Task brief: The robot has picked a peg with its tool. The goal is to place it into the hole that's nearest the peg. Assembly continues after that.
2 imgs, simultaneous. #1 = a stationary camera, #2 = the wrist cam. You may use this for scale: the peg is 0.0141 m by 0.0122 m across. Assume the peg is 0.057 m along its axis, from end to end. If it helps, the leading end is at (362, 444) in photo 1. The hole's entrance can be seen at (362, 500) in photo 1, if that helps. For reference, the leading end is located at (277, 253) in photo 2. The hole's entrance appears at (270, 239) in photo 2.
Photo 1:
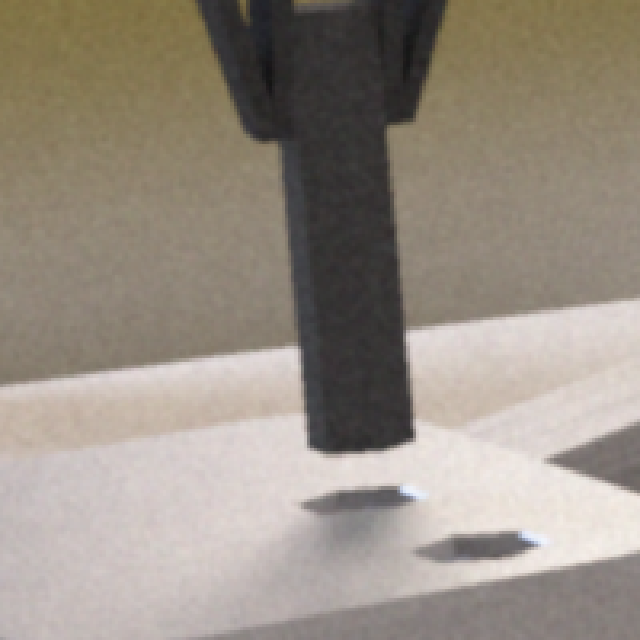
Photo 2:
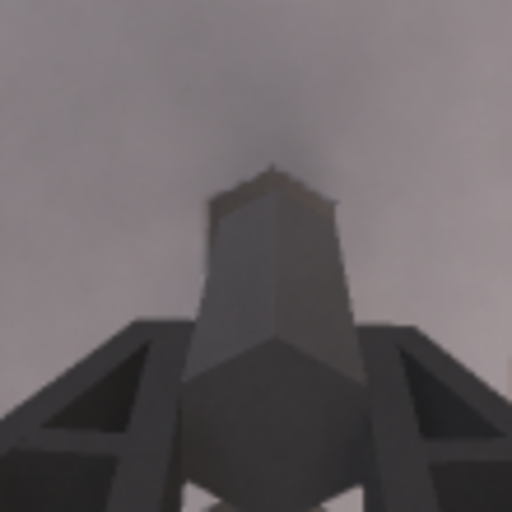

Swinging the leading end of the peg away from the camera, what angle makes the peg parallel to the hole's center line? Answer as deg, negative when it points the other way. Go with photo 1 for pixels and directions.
0

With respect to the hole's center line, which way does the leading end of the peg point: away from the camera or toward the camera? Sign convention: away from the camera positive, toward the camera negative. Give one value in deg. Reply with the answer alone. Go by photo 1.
0

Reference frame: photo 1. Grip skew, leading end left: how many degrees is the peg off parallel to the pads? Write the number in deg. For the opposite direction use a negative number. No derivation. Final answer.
0

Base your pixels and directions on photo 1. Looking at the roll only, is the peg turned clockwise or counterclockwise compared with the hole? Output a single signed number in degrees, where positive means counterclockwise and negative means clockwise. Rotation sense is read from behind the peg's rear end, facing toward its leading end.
0

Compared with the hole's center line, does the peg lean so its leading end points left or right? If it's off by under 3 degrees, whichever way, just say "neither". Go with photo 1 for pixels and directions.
neither
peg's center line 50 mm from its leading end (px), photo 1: (325, 59)
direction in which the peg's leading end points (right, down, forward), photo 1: [0.09, 0.99, 0.06]
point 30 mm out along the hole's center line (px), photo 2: (268, 308)
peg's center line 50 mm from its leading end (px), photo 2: (274, 402)
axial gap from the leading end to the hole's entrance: 7.1 mm
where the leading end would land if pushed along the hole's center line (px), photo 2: (277, 239)
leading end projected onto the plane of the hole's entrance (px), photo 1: (367, 499)
